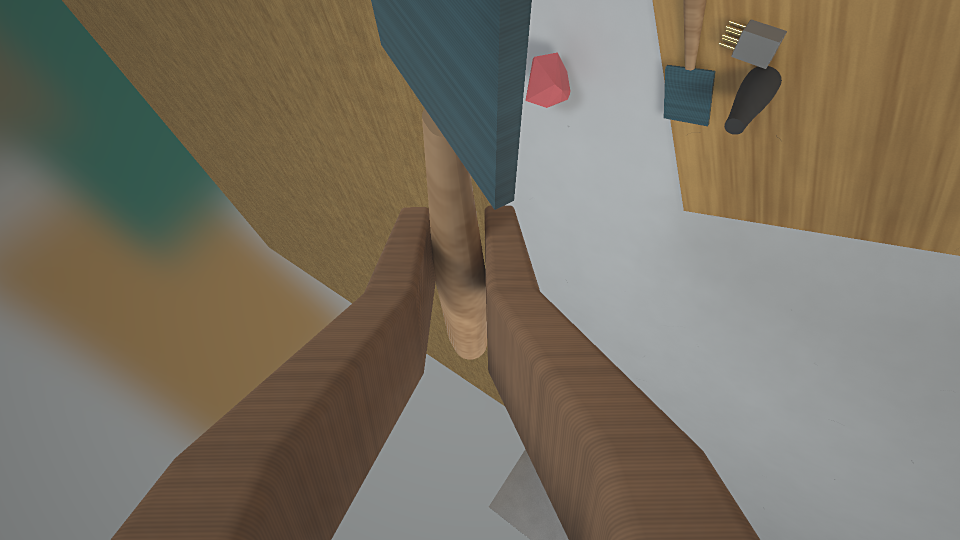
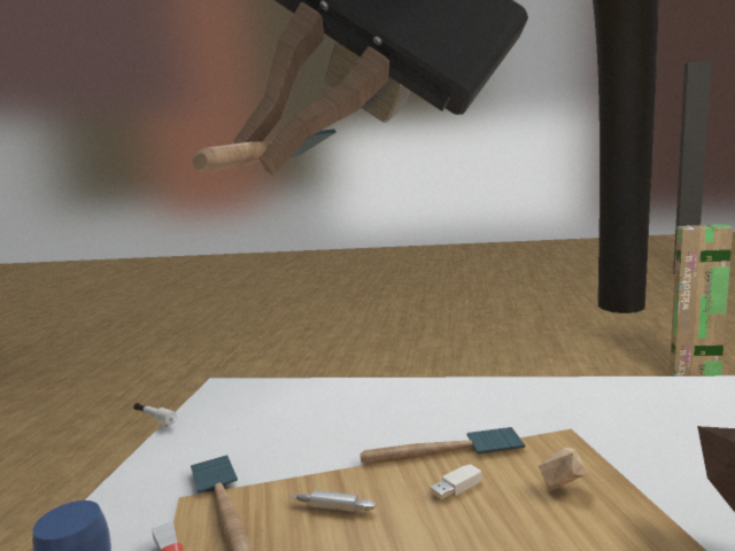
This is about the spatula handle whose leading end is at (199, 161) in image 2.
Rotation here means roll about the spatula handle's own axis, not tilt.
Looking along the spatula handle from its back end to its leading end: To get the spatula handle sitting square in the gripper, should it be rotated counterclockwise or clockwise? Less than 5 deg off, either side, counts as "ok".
Clockwise

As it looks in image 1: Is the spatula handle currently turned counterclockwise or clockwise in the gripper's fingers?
Counterclockwise

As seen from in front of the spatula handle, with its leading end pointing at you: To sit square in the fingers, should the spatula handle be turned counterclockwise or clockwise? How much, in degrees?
Counterclockwise, 28.7 deg
